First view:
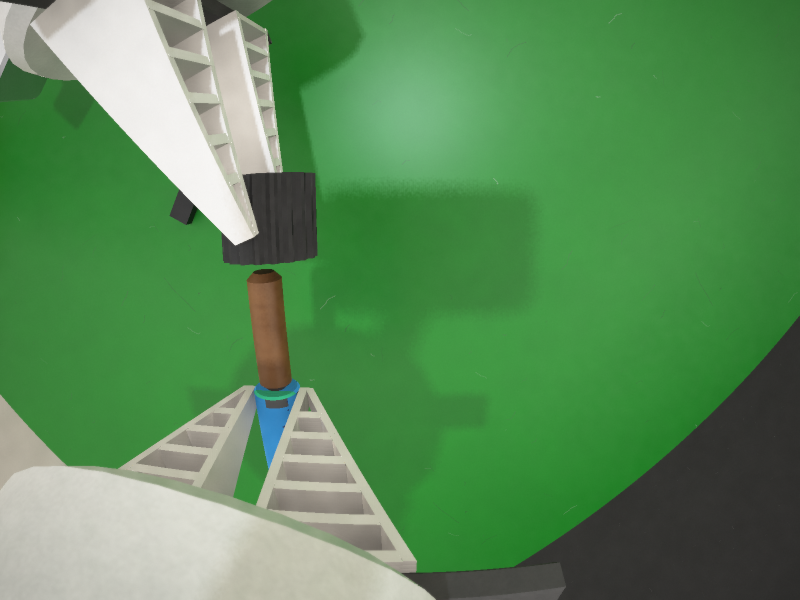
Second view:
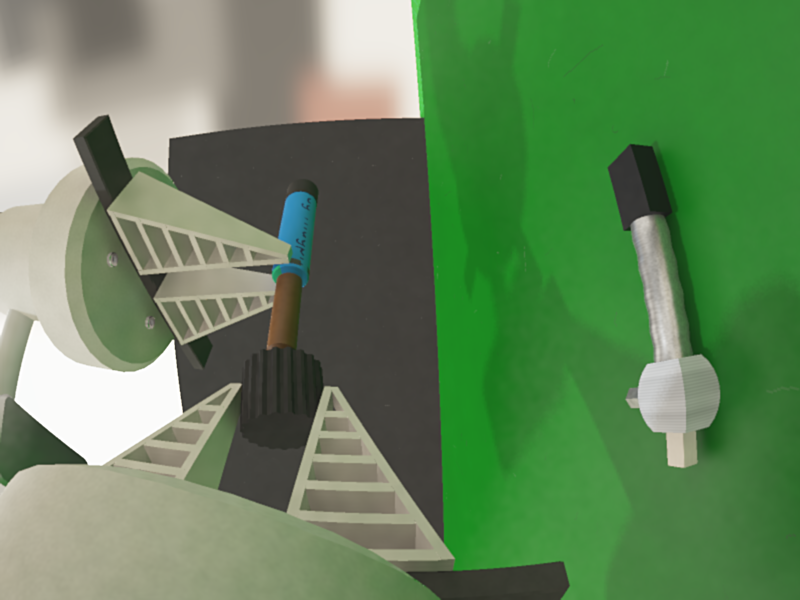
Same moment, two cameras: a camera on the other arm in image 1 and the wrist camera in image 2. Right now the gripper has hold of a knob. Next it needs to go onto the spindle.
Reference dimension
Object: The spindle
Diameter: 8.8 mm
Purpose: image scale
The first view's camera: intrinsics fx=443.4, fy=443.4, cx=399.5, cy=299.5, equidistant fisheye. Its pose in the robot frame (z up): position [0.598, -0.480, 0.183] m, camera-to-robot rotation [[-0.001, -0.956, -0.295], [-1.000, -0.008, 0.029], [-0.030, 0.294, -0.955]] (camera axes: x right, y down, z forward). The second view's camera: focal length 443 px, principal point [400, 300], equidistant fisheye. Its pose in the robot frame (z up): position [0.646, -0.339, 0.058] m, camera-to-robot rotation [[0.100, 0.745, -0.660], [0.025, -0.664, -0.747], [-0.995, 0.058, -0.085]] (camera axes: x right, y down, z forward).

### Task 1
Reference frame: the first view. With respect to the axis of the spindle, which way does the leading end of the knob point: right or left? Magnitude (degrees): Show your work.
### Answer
Leading end at [270, 257]
10 mm back along its center line: [268, 216]
If it were straight, that would be at [267, 216]
The difference has a component of 0.9 px right
At about 4.15 px/mm, that's 0.9 / 4.15 = 0.2 mm
Its tail end leans asin(0.2 / 10) = 1° that way, so its leading end points left
Final answer: Left, 1°

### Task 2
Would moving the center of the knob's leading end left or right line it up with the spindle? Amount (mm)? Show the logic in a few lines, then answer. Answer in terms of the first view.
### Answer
Leading end at [270, 257], spindle at [263, 271]
Gap along the axis ≈ 3.4 mm
Pushed straight on, it lands at [271, 271]
Its miss has a component of 7.9 px right
Scale that way ≈ 4.05 px/mm
Offset = 7.9 / 4.05 = 2.0 mm
Final answer: Left, 2.0 mm

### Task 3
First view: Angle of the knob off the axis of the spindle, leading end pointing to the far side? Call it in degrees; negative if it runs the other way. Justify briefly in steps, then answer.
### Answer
Leading end at [270, 257]
10 mm back along its center line: [268, 216]
If it were straight, that would be at [267, 216]
The difference has a component of 0.4 px to the far side
At about 0.51 px/mm, that's 0.4 / 0.51 = 0.8 mm
Its tail end leans asin(0.8 / 10) = 5° that way, so its leading end points to the near side
Final answer: -5
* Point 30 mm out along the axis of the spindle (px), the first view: [256, 147]
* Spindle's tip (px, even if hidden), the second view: [280, 357]
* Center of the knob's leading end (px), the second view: [282, 370]
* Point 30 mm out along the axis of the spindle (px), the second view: [272, 453]
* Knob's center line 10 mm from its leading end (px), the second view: [282, 400]
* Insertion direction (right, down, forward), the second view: [-0.08, -0.75, 0.66]
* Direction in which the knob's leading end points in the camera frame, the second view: [-0.16, -0.73, 0.66]
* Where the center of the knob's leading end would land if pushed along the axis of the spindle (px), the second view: [283, 360]

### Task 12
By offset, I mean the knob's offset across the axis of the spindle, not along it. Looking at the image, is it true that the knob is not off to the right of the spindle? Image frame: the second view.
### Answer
No

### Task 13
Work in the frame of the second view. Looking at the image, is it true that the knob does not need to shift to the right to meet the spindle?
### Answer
Yes
